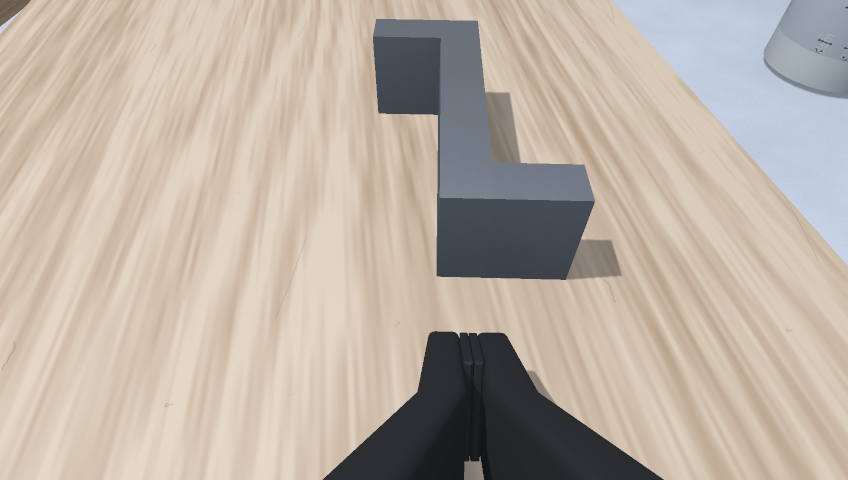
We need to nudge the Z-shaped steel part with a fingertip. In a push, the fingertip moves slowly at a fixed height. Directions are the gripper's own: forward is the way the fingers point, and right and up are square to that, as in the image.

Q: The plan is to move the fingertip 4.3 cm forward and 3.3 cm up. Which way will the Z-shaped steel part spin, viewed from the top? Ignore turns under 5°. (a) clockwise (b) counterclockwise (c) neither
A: c

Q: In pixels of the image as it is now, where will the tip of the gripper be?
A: [461, 218]

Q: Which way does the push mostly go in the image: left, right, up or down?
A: up

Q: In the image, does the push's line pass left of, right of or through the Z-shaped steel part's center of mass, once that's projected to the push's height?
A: Through it
